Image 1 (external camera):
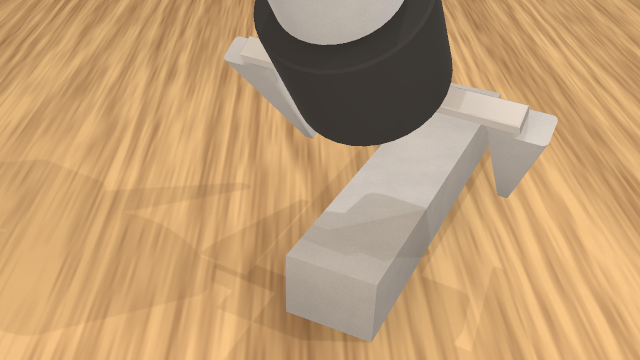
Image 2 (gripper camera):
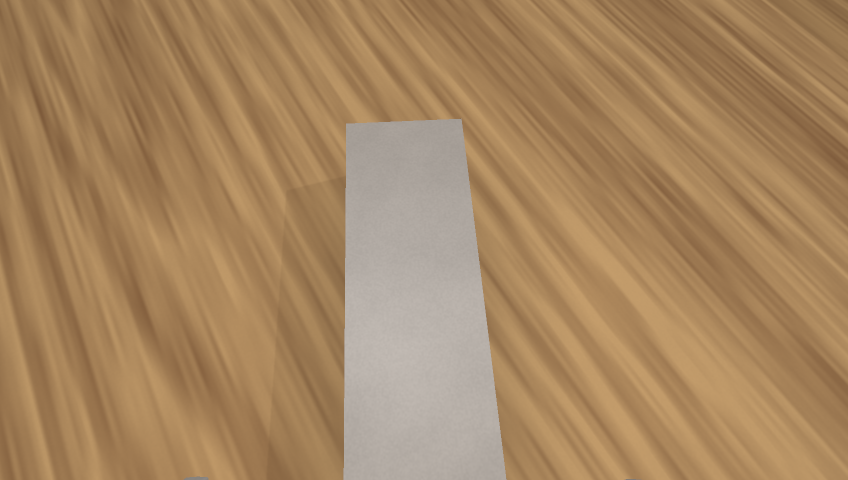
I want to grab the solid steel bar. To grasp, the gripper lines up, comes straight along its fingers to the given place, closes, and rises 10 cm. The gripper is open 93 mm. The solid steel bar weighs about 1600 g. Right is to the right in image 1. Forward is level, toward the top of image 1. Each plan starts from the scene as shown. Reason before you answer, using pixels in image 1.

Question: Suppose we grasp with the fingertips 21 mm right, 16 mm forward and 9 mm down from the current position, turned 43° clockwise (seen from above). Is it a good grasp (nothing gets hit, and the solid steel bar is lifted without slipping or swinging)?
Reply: Open fingertips: (403, 119) and (485, 215)
Their height above the table: 25 mm
Way in: clear.
The fingers overlap it by 7 mm from their tips.
They meet a corner or a slope.
That's too steep for friction to hold.
Answer: No.

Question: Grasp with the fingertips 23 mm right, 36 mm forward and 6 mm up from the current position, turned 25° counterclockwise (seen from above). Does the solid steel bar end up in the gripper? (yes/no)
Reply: Open fingertips: (349, 109) and (535, 122)
Their height above the table: 40 mm
Way in: clear.
Between the pads: nothing. They close 11 mm short of it.
Answer: no
